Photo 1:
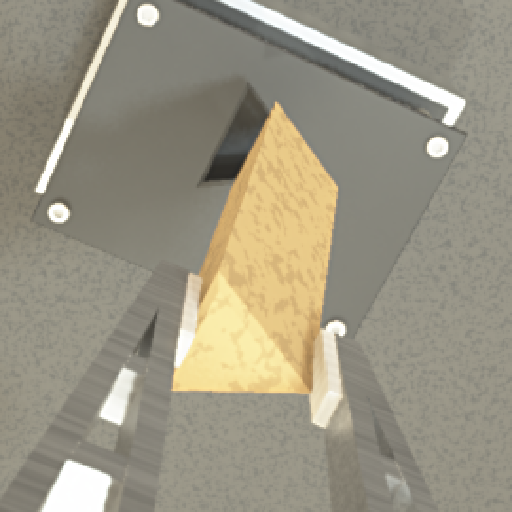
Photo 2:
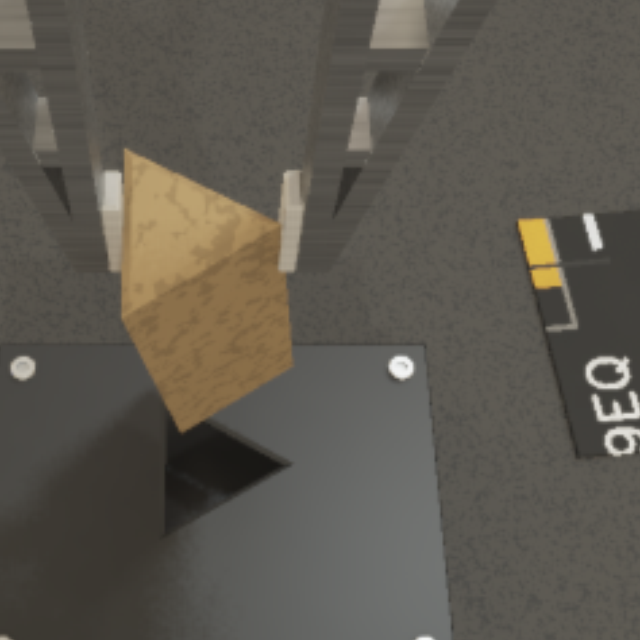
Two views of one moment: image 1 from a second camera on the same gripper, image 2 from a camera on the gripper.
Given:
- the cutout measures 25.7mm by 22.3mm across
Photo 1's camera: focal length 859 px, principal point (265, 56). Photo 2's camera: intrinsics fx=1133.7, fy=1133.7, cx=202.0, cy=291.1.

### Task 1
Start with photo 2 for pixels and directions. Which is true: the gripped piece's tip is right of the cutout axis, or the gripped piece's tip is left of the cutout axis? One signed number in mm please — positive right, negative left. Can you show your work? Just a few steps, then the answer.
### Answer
Tip at (218, 370), cutout at (205, 463)
Gap along the axis ≈ 23.6 mm
Pushed straight in, it lands at (217, 418)
Its miss has a component of 11.2 px right
Scale that way ≈ 5.3 px/mm
Offset = 11.2 / 5.3 = 2.1 mm
Answer: 2.1
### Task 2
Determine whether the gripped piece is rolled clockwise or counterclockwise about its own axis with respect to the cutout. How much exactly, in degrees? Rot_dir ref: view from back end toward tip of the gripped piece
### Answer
0 degrees
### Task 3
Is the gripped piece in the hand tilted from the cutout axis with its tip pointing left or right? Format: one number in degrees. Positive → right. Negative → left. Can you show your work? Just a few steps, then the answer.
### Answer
Tip at (218, 370)
50 mm back along its center line: (187, 267)
If it were straight, that would be at (223, 225)
The difference has a component of 35.4 px left
At about 7.6 px/mm, that's 35.4 / 7.6 = 4.7 mm
Its back end leans asin(4.7 / 50) = 5° that way, so its tip points right
Answer: 5
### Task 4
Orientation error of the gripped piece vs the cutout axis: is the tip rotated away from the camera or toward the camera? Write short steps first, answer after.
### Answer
Tip at (218, 370)
50 mm back along its center line: (187, 267)
If it were straight, that would be at (223, 225)
The difference has a component of 40.6 px toward the camera
At about 6.66 px/mm, that's 40.6 / 6.66 = 6.1 mm
Its back end leans asin(6.1 / 50) = 7° that way, so its tip points away from the camera
Answer: Away
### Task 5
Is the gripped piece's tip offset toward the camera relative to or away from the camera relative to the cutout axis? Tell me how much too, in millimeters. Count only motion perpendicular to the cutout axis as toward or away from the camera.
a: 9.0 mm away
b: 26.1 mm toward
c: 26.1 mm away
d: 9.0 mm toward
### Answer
a
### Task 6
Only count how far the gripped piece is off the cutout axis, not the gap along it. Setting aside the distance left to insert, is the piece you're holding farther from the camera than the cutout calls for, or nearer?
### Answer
Farther
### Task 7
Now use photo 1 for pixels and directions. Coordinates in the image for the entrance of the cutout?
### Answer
(254, 149)
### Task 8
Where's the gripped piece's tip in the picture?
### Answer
(282, 157)
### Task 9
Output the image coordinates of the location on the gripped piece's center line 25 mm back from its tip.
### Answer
(265, 217)
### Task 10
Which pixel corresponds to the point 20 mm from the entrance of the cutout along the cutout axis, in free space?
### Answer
(253, 183)
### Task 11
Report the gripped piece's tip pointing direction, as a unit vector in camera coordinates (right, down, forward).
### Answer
[0.14, -0.31, 0.94]
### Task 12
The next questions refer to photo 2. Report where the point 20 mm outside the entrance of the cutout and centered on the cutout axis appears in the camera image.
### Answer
(205, 427)
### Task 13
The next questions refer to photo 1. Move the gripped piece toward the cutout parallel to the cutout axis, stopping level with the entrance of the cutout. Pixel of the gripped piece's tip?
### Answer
(279, 120)
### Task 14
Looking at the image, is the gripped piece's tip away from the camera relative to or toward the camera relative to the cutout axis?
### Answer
Toward
